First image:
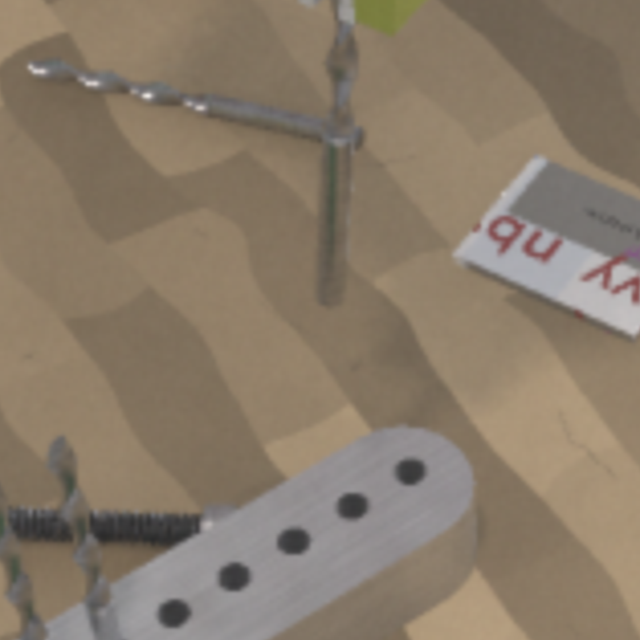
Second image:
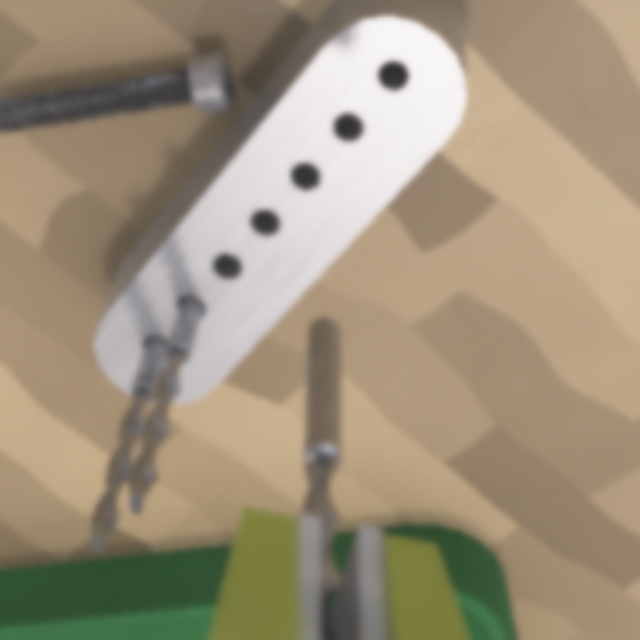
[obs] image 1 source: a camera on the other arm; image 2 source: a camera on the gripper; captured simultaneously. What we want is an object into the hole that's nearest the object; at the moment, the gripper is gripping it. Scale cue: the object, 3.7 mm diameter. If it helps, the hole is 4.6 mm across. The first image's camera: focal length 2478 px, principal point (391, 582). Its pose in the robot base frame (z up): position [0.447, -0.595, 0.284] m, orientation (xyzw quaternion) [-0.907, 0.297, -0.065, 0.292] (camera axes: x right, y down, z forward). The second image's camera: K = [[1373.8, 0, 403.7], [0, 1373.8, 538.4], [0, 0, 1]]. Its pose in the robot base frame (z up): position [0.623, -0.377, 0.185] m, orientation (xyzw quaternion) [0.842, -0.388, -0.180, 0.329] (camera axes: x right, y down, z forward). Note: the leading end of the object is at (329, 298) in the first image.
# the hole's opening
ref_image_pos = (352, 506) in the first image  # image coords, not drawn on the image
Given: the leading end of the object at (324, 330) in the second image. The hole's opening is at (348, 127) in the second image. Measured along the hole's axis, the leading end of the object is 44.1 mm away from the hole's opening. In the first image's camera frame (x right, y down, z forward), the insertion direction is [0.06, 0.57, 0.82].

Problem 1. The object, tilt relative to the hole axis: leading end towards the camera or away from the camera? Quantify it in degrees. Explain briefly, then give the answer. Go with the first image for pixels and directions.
If it were straight, the object would be seen about 41° from end-on
It's seen about 46° from end-on
Its tail end leans 46 - 41 = 5° away from the camera, so its leading end points towards the camera
Answer: 5° towards
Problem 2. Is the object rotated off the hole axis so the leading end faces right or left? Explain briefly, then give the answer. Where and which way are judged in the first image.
Leading end at (329, 298)
30 mm back along its center line: (339, 102)
If it were straight, that would be at (308, 117)
The difference has a component of 32.6 px right
At about 9.08 px/mm, that's 32.6 / 9.08 = 3.6 mm
Its tail end leans asin(3.6 / 30) = 7° that way, so its leading end points left
Answer: left
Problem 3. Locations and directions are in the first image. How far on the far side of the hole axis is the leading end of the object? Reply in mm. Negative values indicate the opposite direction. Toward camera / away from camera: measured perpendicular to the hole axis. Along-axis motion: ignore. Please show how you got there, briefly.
The first image: leading end at (329, 298), hole at (352, 506)
The second image: leading end at (324, 330), hole at (348, 127)
Let g be the gap along the axis, d the offset away from the first image's camera, and s the offset to the right in the first image
s ≈ 0.2 mm
In the first image it looks 25.0 mm out along the axis: 0.6 g + 0.8 d = 25.0
In the second image it looks 21.7 mm out along the axis: 0.47 g - 0.76 d - 0.46 s = 21.7
Solving: g = 43.8 mm, d = -1.6 mm
Answer: -1.6
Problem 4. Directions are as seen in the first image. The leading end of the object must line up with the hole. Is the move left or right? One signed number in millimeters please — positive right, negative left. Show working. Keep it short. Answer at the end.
Leading end at (329, 298), hole at (352, 506)
Gap along the axis ≈ 44.1 mm
Pushed straight in, it lands at (355, 515)
Its miss has a component of 1.4 px right
Scale that way ≈ 7.43 px/mm
Offset = 1.4 / 7.43 = 0.2 mm
Answer: -0.2
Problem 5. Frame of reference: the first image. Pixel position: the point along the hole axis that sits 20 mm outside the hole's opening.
(341, 413)
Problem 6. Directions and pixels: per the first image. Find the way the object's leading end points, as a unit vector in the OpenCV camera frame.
[-0.06, 0.63, 0.77]
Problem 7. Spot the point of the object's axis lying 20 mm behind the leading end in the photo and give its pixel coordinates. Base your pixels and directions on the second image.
(322, 429)
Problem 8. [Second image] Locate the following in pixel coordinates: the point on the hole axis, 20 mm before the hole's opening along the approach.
(335, 205)
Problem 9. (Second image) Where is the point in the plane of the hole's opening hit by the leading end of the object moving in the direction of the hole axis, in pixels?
(354, 137)
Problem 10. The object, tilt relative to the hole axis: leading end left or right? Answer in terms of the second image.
left
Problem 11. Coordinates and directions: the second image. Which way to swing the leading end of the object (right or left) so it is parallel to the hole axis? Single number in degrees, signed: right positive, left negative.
+4
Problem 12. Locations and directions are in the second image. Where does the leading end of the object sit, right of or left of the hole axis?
right
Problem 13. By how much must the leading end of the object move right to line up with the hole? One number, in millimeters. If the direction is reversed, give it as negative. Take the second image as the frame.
-1.0
